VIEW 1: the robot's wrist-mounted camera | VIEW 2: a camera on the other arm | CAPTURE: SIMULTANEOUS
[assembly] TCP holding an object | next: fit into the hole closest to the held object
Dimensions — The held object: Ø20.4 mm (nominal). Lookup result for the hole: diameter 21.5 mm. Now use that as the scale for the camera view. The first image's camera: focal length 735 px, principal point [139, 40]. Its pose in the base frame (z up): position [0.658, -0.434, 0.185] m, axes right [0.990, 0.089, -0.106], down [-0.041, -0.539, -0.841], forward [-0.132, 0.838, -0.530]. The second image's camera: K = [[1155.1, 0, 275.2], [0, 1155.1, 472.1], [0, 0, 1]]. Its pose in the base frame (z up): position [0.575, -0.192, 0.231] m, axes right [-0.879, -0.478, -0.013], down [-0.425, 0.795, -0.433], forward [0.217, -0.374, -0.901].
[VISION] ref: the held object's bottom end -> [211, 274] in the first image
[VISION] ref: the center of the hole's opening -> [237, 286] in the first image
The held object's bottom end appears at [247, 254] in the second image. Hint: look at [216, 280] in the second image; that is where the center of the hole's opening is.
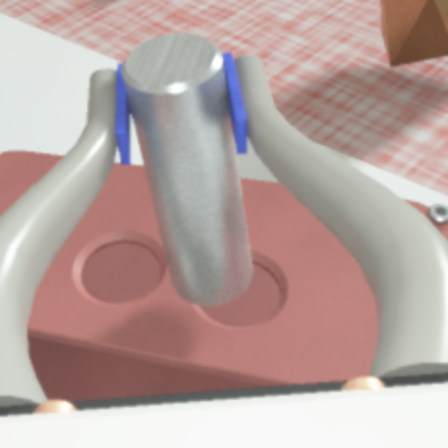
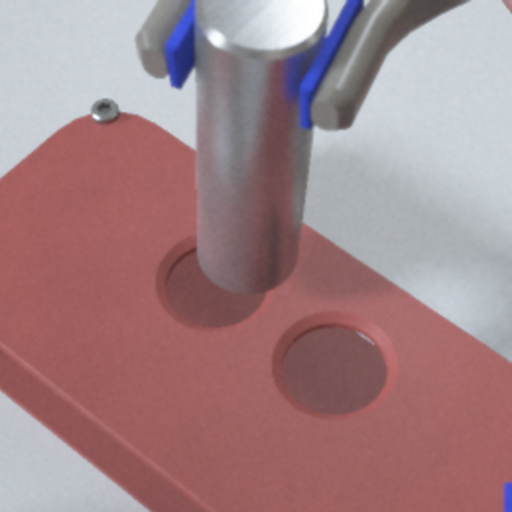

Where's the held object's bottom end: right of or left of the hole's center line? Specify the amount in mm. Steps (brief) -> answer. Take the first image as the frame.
Tip at [211, 274], hole at [237, 286]
Gap along the axis ≈ 8.8 mm
Pushed straight in, it lands at [213, 297]
Its miss has a component of 24.4 px left
Scale that way ≈ 3.96 px/mm
Offset = 24.4 / 3.96 = 6.2 mm
=> Left, 6.2 mm
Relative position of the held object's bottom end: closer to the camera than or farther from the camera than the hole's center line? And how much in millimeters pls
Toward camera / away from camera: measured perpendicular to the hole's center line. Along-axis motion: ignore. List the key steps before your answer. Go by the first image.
The first image: tip at [211, 274], hole at [237, 286]
The second image: tip at [247, 254], hole at [216, 280]
Let g be the gap along the axis, d the offset away from the first image's camera, and s the offset to the right in the first image
s ≈ -6.1 mm
In the first image it looks 3.0 mm out along the axis: 0.63 g + 0.78 d + 0.02 s = 3.0
In the second image it looks 4.5 mm out along the axis: 0.58 g - 0.69 d + 0.43 s = 4.5
Solving: g = 8.7 mm, d = -3.0 mm
=> Closer, 3.0 mm
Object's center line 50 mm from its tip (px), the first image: [181, 116]
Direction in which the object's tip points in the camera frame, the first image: [0.18, 0.83, 0.53]
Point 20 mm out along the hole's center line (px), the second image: [209, 219]
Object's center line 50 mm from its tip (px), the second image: [258, 75]
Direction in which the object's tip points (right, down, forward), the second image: [-0.06, 0.41, 0.91]
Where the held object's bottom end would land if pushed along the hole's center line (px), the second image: [249, 279]
